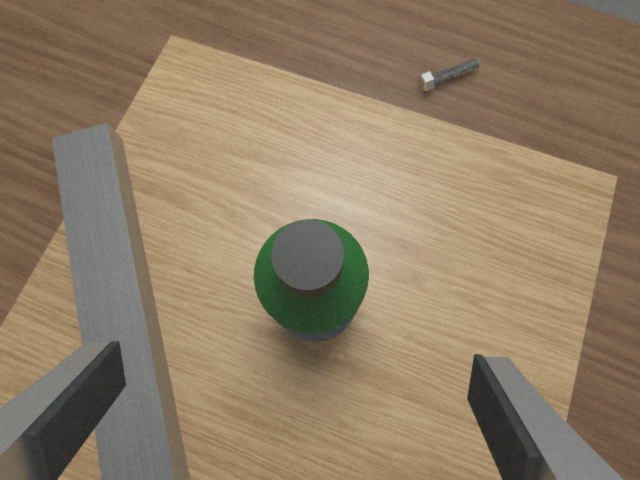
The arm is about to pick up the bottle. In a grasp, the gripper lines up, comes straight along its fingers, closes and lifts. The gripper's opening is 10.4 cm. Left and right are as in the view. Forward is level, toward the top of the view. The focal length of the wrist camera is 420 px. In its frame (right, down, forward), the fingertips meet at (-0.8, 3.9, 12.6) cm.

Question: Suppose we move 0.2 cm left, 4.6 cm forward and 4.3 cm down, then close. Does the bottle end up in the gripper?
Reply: Yes.

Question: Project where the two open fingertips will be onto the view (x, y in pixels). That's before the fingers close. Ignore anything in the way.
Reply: (179, 251) and (421, 259)

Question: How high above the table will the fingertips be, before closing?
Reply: 10.4 cm

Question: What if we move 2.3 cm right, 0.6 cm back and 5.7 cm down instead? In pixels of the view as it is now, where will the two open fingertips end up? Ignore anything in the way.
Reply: (238, 378) and (483, 387)

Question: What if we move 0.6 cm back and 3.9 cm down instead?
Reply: (168, 379) and (438, 390)

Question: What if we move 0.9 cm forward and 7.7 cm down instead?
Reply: (200, 343) and (416, 351)
